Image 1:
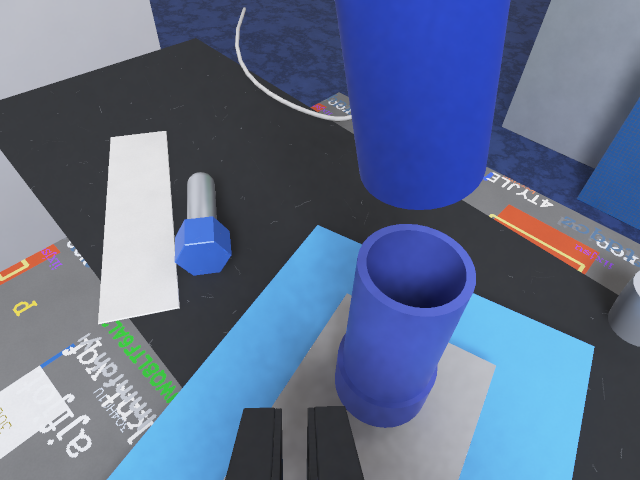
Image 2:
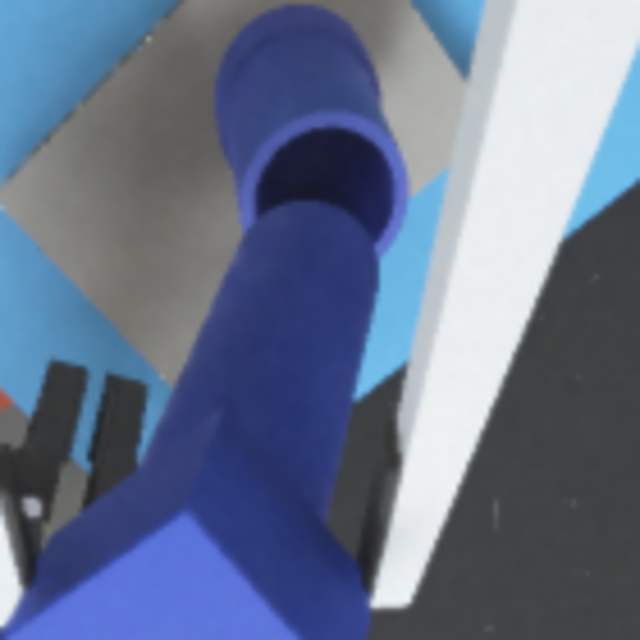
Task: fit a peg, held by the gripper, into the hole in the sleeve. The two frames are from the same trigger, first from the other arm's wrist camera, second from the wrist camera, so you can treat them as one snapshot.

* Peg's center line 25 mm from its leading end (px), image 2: (287, 330)
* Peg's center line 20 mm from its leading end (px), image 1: (420, 87)
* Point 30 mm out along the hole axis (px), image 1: (439, 190)
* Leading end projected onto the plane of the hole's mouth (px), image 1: (393, 272)
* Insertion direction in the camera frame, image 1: [-0.04, 0.67, 0.74]
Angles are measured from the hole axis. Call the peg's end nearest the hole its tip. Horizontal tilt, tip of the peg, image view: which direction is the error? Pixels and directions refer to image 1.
Right
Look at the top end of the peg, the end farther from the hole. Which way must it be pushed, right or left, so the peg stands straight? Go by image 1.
Right
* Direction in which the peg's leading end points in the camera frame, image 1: [0.17, 0.63, 0.76]
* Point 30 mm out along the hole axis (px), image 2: (339, 257)
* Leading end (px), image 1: (420, 164)
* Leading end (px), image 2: (304, 278)
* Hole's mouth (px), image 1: (416, 266)
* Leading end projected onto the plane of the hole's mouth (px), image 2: (287, 204)
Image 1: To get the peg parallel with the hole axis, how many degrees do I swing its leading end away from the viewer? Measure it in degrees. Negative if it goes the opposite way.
-7
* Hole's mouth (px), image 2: (323, 202)
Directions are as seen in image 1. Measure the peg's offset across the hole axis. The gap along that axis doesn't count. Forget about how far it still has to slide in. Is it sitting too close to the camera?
Yes
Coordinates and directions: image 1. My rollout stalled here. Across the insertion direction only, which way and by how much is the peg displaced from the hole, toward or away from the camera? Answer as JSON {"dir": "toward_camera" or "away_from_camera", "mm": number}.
{"dir": "toward_camera", "mm": 4.8}
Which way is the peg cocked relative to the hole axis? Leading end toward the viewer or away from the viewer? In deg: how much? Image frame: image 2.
5° away
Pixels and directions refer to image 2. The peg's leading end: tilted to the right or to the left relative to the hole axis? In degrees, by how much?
11° right
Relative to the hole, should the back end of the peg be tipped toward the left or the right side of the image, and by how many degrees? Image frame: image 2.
Toward the right side, 11 degrees
